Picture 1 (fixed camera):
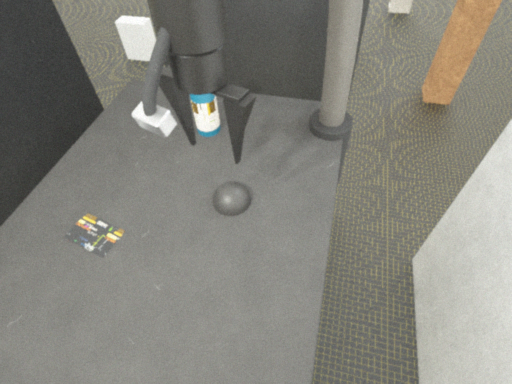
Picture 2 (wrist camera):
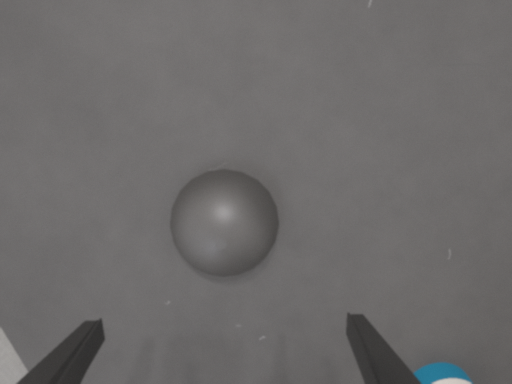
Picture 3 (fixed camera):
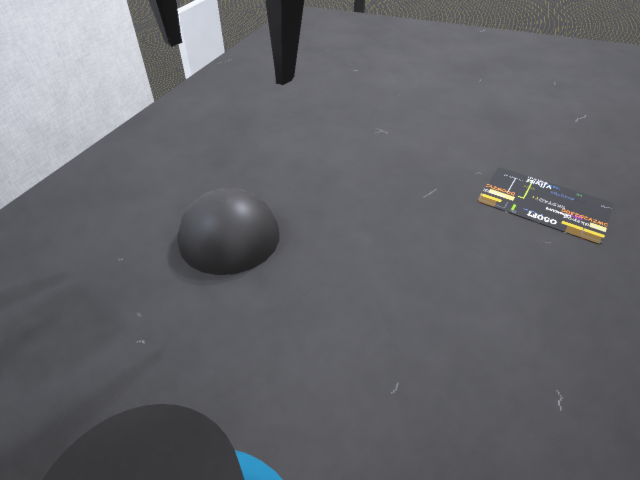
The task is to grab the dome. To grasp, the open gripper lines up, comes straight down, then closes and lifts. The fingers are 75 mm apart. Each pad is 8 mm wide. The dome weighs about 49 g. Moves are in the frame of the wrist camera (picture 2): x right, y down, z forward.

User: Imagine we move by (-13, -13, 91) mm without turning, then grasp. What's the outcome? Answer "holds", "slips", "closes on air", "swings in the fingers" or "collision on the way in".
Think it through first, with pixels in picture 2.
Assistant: Open fingertips: (149, 244) and (283, 241)
Their height above the table: 28 mm
Way in: clear.
The fingers overlap it by 6 mm from their tips.
They meet a corner or a slope.
That's too steep for friction to hold.
Answer: slips
